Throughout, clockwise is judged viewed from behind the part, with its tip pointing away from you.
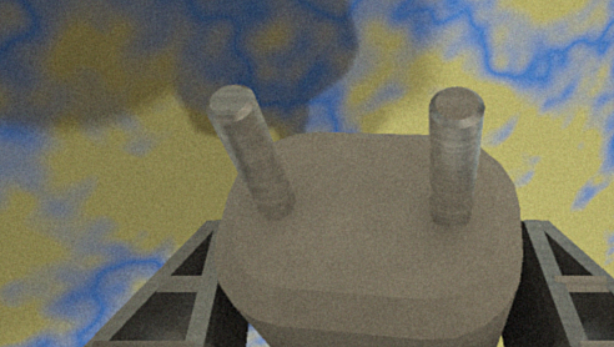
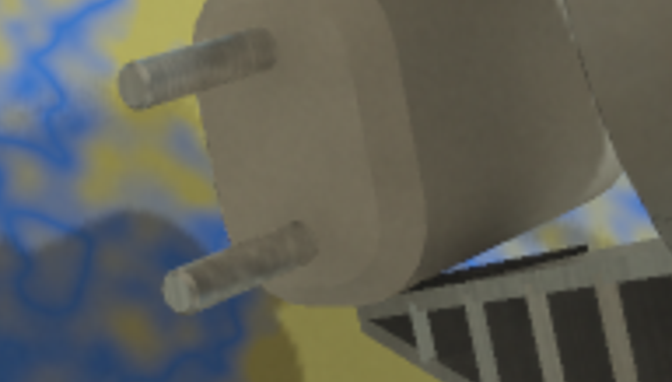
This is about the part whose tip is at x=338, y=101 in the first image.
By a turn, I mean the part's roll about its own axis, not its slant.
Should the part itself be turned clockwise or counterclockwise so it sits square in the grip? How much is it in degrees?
Clockwise, 8°
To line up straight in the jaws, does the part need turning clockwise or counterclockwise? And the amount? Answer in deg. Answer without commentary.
Clockwise, 8°
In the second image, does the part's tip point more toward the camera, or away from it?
Toward
